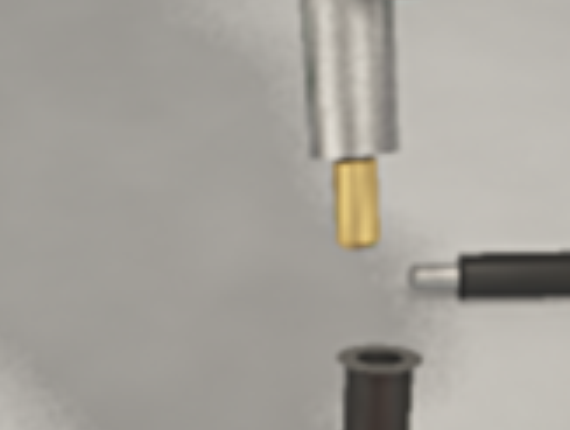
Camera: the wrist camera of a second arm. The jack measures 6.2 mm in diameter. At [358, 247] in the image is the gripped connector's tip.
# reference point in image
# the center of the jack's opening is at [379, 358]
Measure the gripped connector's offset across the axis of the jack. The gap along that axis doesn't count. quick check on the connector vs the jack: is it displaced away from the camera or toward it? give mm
toward the camera, 2 mm
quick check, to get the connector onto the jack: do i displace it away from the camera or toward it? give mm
away from the camera, 2 mm
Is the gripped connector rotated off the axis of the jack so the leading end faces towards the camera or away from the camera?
Towards
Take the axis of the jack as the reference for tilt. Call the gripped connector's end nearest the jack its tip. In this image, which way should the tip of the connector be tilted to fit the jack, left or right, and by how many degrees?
Left, 5 degrees
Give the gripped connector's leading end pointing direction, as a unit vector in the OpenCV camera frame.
[0.08, 0.95, 0.29]
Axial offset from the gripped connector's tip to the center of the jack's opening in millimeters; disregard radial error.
15 mm
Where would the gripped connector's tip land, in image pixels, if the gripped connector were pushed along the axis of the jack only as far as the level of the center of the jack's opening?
[354, 363]
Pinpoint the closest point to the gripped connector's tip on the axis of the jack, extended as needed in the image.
[385, 243]
